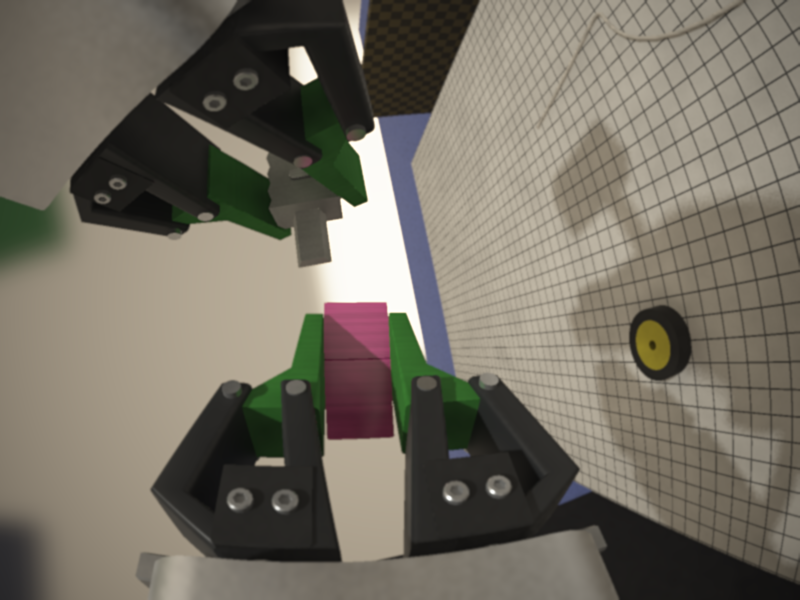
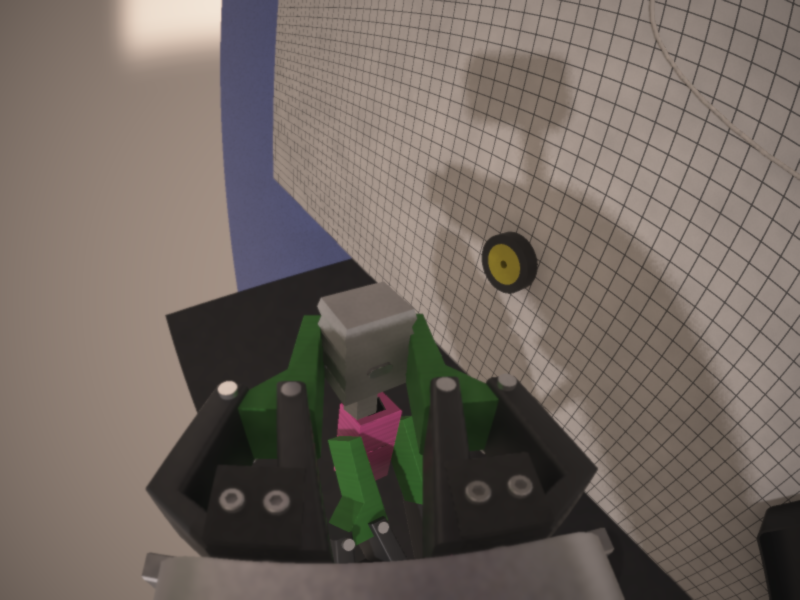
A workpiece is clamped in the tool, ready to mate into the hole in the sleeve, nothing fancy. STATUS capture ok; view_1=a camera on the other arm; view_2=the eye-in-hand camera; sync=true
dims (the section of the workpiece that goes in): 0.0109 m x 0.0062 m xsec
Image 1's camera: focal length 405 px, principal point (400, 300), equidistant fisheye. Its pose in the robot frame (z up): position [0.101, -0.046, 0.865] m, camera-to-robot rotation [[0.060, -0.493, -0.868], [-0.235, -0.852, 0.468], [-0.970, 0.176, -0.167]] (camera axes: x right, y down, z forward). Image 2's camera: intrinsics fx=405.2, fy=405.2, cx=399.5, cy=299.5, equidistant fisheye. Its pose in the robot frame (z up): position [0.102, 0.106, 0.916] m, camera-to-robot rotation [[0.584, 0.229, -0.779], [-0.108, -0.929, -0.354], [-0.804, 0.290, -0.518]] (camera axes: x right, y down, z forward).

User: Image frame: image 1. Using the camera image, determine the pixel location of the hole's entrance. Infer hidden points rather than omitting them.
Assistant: (355, 307)
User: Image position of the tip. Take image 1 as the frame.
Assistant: (314, 262)
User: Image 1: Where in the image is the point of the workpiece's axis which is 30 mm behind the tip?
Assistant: (304, 177)
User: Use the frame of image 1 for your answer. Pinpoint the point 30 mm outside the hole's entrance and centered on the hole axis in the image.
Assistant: (353, 223)
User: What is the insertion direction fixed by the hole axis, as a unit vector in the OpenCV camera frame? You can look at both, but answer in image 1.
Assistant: [0.05, 0.96, -0.28]
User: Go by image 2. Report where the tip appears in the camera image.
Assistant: (362, 410)
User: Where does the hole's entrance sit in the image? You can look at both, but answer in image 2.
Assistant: (371, 406)
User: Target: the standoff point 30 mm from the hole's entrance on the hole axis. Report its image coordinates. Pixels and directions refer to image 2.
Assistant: (382, 342)
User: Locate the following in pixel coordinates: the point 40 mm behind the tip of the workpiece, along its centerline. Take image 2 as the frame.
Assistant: (366, 314)
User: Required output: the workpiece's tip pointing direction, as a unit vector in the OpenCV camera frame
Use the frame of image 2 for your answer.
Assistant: [-0.09, 0.83, 0.55]
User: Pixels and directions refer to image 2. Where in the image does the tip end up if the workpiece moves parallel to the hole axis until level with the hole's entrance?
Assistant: (358, 434)
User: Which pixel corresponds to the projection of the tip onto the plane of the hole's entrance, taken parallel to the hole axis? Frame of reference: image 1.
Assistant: (313, 299)
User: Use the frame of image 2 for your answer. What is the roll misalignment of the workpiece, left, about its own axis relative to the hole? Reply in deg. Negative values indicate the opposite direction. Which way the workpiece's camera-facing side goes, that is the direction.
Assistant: 3
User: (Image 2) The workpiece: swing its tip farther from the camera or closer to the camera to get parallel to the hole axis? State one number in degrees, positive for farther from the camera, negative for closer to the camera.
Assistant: -8
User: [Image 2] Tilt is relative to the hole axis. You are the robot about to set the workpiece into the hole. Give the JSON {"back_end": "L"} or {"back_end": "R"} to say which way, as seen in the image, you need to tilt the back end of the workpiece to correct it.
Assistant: {"back_end": "R"}
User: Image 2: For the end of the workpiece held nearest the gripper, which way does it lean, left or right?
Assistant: left
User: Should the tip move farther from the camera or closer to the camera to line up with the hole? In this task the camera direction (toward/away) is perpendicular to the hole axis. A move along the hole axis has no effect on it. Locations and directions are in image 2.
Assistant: Farther
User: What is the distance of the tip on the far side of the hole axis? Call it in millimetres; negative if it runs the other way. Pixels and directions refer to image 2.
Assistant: -15.9
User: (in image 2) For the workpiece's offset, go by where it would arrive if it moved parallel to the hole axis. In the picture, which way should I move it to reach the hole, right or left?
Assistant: right
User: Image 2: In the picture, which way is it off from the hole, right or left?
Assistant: left
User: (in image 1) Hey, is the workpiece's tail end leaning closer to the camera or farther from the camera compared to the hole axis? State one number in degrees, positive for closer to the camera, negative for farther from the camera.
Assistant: 3
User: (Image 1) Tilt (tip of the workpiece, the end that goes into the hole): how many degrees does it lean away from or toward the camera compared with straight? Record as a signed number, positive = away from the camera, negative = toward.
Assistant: 3°
